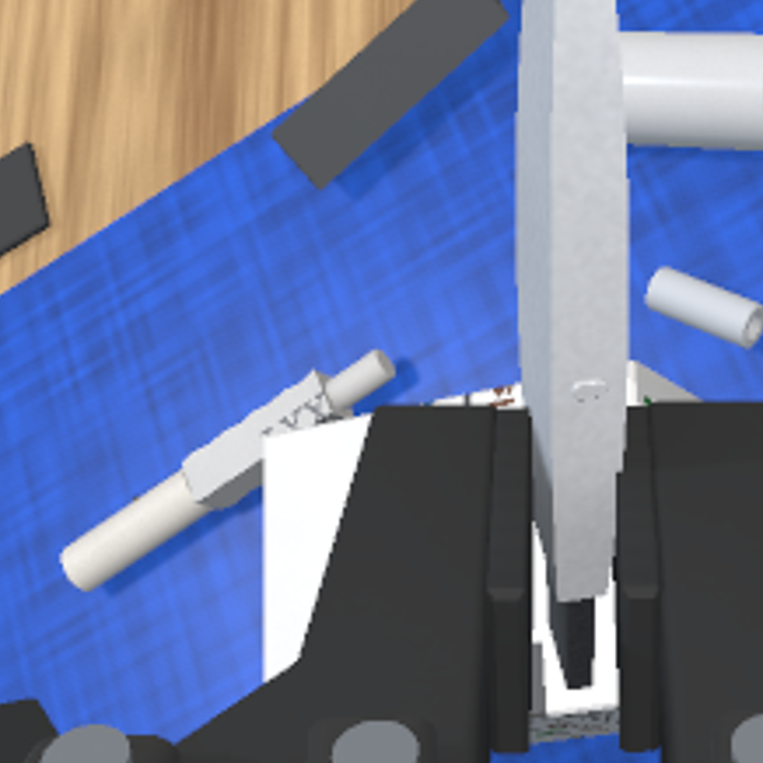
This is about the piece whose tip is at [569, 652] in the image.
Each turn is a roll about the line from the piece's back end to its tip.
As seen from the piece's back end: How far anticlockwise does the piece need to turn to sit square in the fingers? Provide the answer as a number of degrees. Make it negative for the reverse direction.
-11.4

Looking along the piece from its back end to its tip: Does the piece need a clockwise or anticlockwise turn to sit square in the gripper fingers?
clockwise

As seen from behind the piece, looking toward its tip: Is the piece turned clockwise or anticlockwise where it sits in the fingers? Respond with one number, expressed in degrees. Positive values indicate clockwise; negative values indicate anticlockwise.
-11.4

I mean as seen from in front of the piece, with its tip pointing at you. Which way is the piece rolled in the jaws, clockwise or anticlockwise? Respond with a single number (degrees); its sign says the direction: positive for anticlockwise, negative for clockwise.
-11.4
